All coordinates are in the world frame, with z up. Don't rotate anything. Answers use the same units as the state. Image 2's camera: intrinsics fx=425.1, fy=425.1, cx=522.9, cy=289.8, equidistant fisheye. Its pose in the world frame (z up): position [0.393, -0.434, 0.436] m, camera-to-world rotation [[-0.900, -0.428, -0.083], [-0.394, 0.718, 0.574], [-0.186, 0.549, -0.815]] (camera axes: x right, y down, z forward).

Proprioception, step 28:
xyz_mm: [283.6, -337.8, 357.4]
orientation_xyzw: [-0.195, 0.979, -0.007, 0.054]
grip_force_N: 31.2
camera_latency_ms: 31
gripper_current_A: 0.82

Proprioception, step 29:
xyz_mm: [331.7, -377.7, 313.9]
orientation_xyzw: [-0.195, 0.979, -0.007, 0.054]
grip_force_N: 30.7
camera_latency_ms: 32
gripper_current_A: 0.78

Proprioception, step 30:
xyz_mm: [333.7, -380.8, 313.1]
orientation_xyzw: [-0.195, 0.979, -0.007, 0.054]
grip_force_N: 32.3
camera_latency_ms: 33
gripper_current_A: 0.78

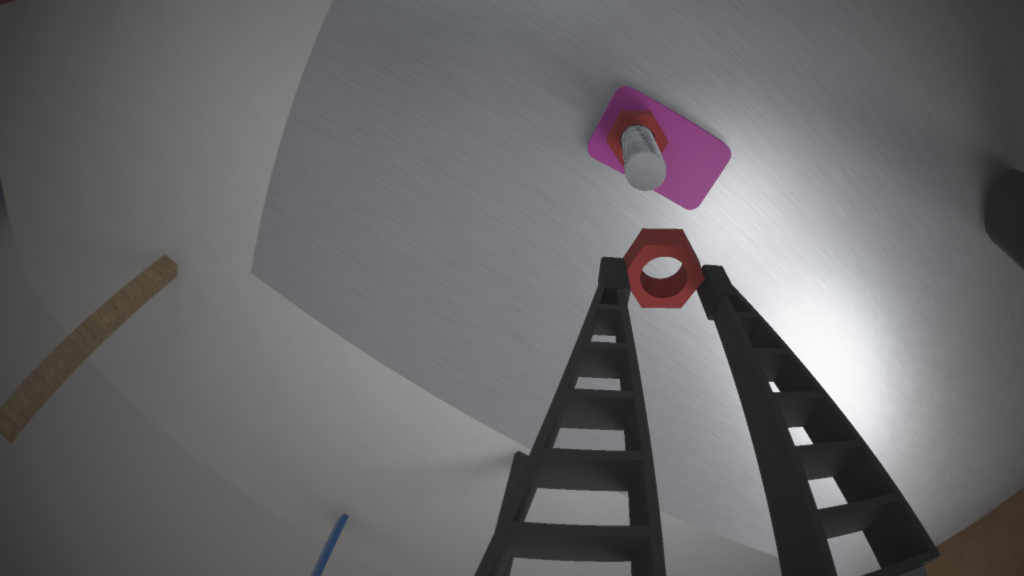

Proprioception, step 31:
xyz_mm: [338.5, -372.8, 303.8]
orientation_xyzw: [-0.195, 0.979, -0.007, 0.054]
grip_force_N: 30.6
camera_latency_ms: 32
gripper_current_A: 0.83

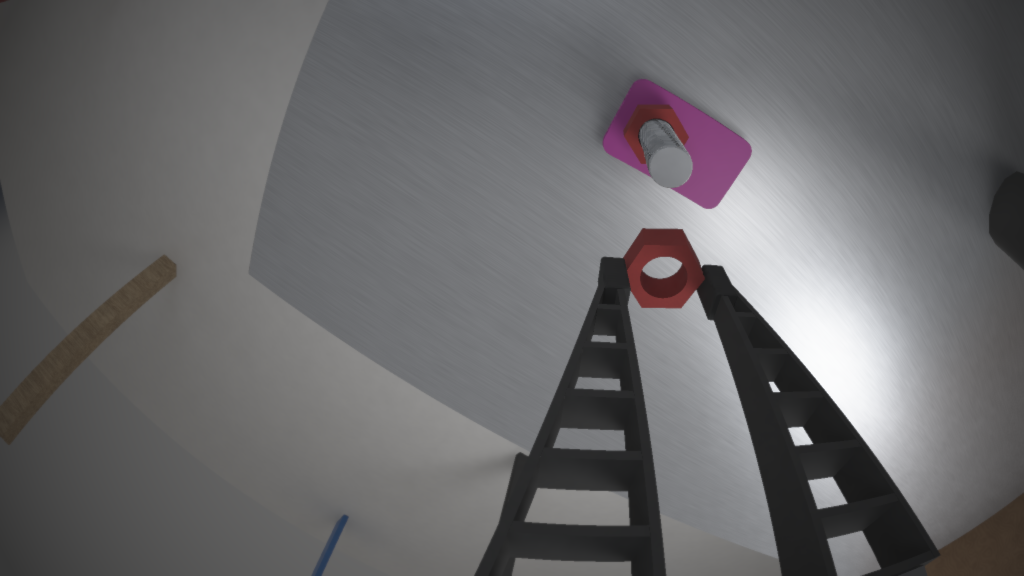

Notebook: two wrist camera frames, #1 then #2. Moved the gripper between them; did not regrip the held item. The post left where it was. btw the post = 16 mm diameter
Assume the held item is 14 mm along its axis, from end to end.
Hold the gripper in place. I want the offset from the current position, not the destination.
[0.0, 0.0, 0.0]
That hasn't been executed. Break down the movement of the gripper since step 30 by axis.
[4.8, 8.0, -9.3]
